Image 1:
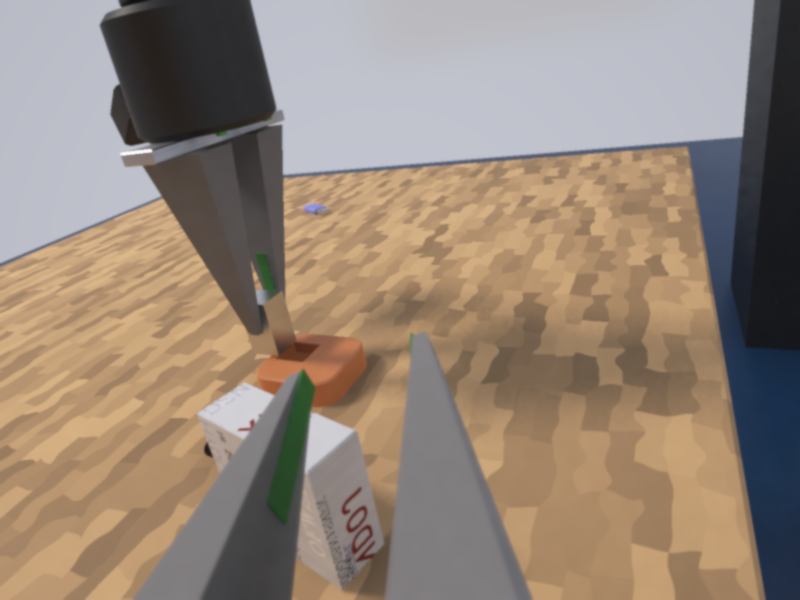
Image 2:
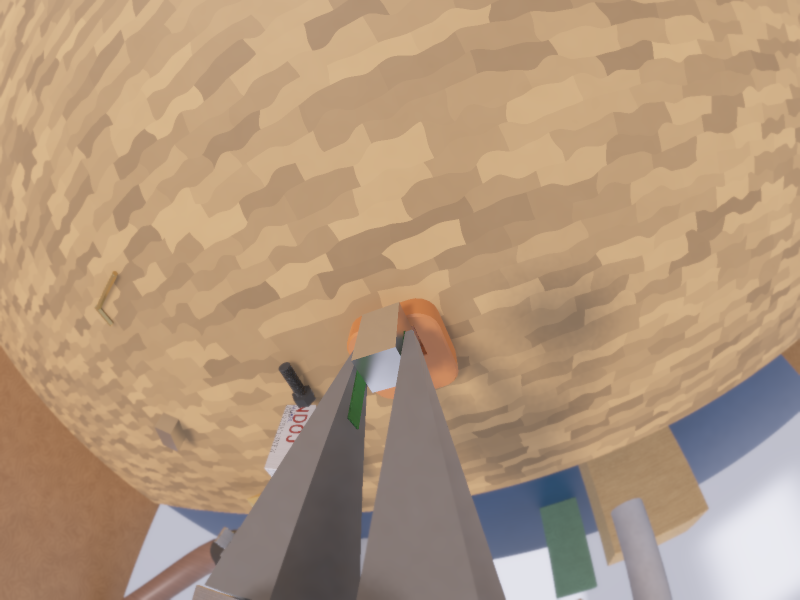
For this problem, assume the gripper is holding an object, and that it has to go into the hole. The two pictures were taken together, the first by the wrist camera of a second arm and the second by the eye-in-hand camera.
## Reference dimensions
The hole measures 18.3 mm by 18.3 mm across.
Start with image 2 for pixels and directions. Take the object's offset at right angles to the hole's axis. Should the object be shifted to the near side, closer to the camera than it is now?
No

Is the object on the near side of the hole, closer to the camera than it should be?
Yes

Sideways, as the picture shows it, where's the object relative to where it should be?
Too far left

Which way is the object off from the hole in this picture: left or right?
left
